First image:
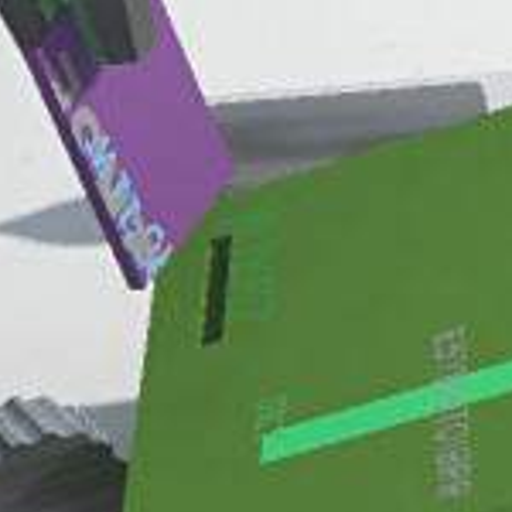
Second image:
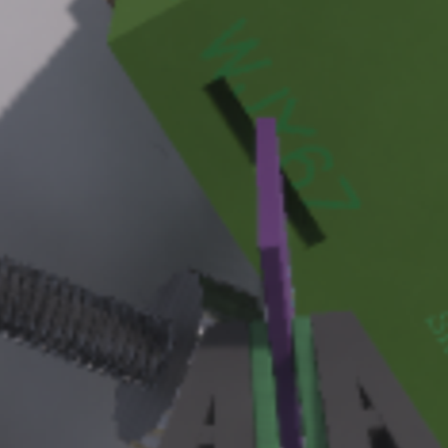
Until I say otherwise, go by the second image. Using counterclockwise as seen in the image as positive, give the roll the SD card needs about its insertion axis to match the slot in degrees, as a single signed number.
25

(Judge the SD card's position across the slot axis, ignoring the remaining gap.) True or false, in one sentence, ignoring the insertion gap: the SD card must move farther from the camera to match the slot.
False, it must not move farther from the camera.

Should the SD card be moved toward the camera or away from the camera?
toward the camera

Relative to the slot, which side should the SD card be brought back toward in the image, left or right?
Left

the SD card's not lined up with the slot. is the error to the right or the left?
to the right
